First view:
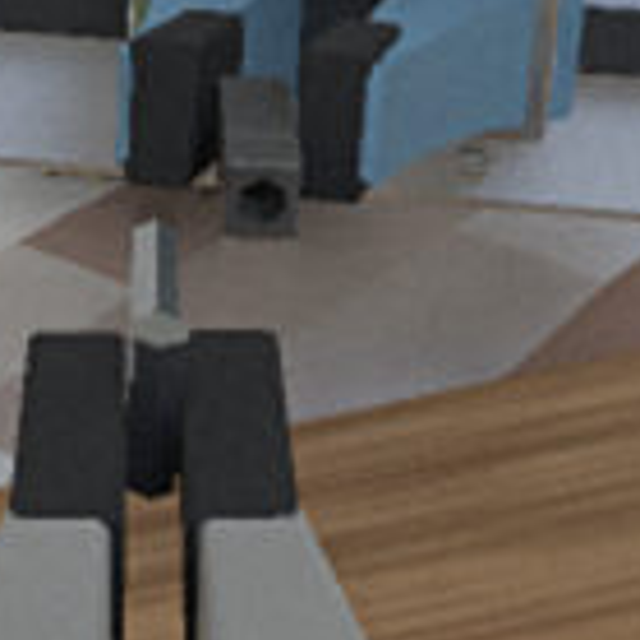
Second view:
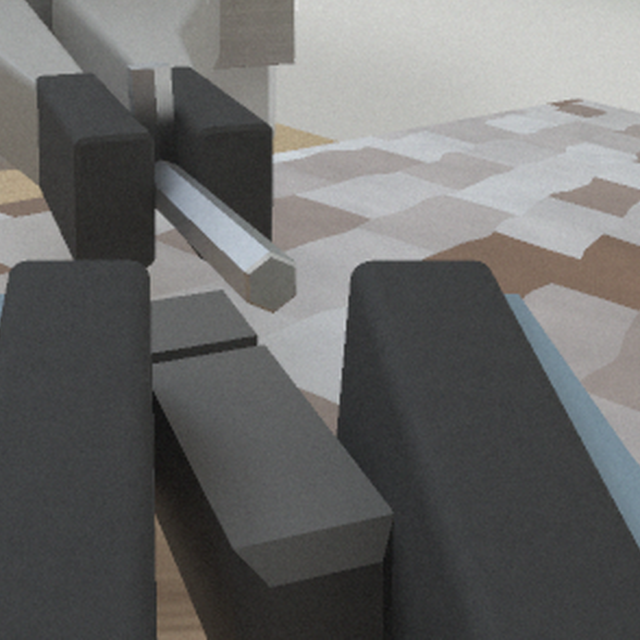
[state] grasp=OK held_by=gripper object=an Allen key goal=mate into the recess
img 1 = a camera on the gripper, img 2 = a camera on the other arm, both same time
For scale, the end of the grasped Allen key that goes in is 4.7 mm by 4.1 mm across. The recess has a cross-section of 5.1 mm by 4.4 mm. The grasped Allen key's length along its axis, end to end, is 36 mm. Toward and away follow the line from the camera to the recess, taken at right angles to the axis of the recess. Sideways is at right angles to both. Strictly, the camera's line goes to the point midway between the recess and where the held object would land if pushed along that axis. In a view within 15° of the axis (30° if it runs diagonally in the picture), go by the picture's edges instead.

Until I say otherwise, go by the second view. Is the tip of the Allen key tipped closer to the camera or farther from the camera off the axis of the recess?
closer

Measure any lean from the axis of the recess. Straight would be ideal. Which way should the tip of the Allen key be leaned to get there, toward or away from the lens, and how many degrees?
Away from the lens, 4°

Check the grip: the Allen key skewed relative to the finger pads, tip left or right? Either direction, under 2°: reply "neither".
neither

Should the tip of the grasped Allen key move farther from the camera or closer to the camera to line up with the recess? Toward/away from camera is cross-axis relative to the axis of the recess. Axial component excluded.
closer

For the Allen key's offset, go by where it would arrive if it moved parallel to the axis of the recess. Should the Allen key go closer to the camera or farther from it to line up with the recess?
Closer
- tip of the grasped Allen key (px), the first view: (155, 240)
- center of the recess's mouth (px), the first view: (261, 202)
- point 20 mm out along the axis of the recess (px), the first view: (273, 297)
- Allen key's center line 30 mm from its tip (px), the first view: (152, 432)
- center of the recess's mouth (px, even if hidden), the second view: (168, 353)
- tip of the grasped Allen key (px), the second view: (272, 283)
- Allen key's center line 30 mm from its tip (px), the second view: (165, 184)
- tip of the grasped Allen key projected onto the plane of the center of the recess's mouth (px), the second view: (318, 335)
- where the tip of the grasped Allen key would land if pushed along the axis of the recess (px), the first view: (154, 203)
